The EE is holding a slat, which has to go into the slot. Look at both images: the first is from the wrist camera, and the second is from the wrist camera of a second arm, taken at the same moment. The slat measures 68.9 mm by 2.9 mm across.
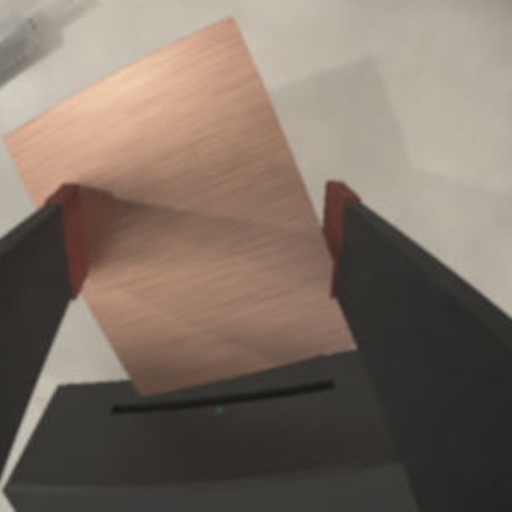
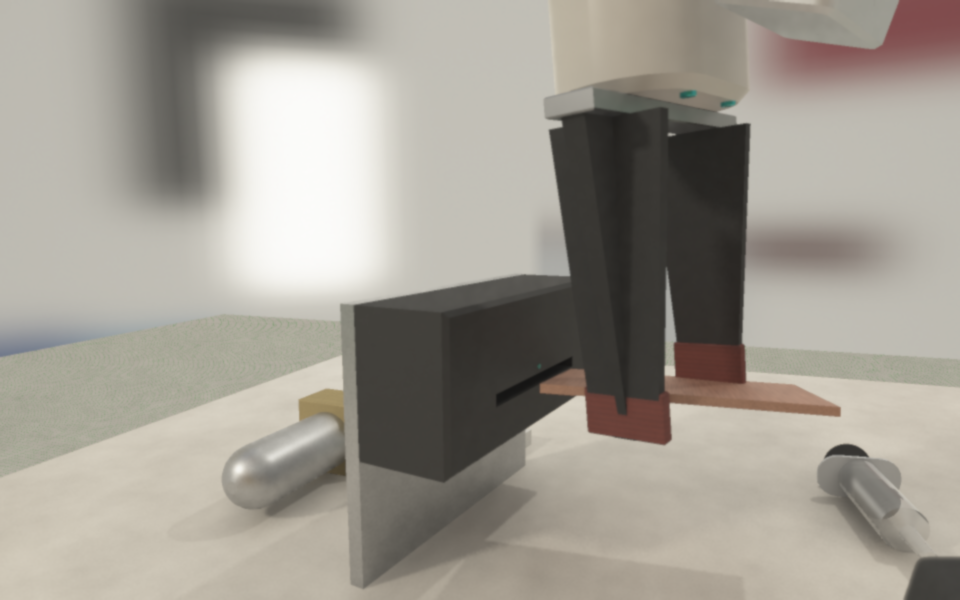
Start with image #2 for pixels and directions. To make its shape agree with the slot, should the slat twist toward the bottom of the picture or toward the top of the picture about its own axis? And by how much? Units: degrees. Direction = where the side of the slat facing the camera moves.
down, 9°
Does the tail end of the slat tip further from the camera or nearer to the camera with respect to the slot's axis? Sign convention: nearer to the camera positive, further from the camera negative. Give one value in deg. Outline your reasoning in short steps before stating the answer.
If it were straight, the slat would be seen about 67° from end-on
It's seen about 81° from end-on
Its tail end leans 81 - 67 = 14° further from the camera, so its leading end points nearer to the camera
Answer: -14
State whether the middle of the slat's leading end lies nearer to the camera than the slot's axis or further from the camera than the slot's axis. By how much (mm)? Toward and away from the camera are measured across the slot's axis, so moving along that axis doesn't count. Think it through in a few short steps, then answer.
Image #2: leading end at [557, 379], slot at [538, 378]
Image #1: leading end at [243, 372], slot at [220, 400]
Let g be the gap along the axis, d the offset away from image #2's camera, and s the offset downward in image #2
s ≈ -0.8 mm
In image #2 it looks 7.1 mm out along the axis: 0.91 g + 0.41 d = 7.1
In image #1 it looks 8.2 mm across the axis (right is positive): -0.91 d + 0.4 s = 8.2
Solving: g = 12.0 mm, d = -9.4 mm
Answer: nearer, 9.4 mm
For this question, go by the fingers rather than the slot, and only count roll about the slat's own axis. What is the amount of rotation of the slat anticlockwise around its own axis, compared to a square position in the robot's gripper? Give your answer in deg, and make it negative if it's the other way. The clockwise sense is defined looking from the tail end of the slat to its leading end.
-13
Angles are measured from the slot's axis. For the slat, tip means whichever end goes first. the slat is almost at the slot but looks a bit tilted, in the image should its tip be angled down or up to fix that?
its tip should be angled up.
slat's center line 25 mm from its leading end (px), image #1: [209, 300]
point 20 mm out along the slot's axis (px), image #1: [209, 347]
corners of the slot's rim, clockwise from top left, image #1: [113, 405], [332, 379], [335, 388], [109, 414]
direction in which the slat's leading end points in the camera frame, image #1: [0.41, 0.88, 0.23]
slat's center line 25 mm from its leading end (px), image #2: [624, 384]
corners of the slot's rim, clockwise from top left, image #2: [495, 394], [572, 356], [572, 366], [495, 407]
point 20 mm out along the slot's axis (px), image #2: [585, 385]
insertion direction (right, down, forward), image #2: [-0.87, -0.06, 0.50]
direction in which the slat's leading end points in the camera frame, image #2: [-0.96, -0.04, 0.28]
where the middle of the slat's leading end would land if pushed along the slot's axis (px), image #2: [529, 375]
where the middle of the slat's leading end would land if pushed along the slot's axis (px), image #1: [248, 403]
